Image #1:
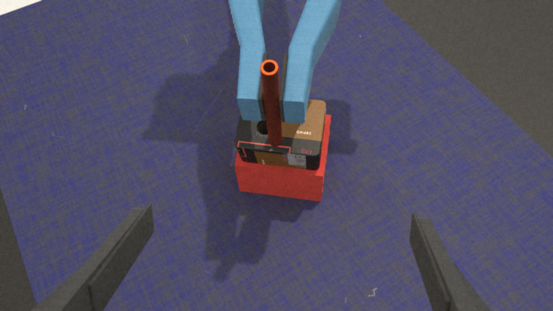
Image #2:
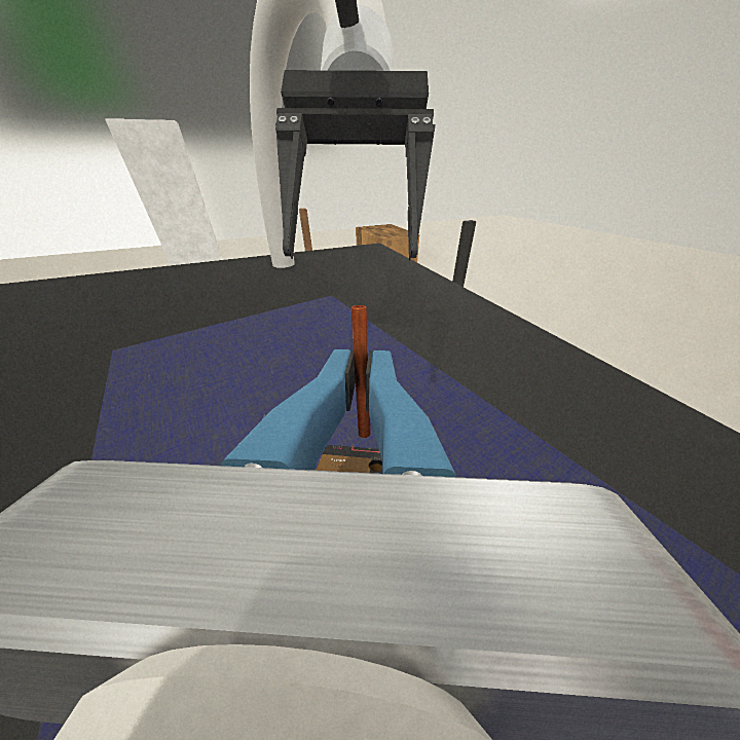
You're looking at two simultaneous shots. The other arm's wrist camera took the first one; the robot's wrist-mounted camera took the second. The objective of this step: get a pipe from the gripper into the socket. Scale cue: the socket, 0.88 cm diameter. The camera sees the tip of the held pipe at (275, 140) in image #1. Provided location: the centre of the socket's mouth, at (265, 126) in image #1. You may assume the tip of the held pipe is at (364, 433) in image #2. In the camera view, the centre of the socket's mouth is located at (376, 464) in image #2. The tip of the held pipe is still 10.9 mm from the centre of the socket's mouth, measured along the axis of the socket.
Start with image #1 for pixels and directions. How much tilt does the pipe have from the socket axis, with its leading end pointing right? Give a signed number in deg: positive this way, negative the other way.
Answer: -3
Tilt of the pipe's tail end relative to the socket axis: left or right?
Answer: right
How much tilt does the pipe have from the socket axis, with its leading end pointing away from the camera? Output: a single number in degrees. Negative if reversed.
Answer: -2
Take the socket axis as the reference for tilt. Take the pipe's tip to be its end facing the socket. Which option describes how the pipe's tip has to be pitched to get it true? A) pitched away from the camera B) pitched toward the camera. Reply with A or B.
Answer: A
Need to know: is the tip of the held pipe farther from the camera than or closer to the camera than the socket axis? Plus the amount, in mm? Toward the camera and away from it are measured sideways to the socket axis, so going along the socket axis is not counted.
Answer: 13.3 mm closer
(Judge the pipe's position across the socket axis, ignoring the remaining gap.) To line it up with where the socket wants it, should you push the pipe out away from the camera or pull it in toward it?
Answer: Push out
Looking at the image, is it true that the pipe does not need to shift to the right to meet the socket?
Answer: Yes
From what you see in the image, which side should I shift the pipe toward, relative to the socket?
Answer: The left
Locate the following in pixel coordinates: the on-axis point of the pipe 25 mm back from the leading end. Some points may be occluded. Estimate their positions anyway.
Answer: (273, 119)
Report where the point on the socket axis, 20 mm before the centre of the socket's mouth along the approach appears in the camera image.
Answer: (261, 111)
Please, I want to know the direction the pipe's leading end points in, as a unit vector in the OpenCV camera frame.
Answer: [0.02, 0.37, 0.93]
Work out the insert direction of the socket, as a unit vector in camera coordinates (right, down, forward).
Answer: [0.06, 0.33, 0.94]
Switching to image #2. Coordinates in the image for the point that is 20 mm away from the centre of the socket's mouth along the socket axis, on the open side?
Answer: (377, 433)
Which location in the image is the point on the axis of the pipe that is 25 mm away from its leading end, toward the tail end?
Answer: (362, 394)
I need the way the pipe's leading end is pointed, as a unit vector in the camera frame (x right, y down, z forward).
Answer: [0.03, 0.90, 0.43]
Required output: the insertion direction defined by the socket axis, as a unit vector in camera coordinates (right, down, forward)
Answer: [-0.01, 0.92, 0.39]
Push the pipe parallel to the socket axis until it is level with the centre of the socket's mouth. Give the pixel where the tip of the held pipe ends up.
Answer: (364, 449)
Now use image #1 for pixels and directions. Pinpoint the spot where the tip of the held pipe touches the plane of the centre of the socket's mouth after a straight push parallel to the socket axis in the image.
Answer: (276, 147)
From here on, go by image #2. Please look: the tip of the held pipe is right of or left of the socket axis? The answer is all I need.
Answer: left
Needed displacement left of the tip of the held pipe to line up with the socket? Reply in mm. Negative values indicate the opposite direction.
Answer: -6.9
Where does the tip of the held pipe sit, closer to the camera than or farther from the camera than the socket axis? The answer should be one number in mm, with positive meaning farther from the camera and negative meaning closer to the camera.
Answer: +11.9
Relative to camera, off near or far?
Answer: Far
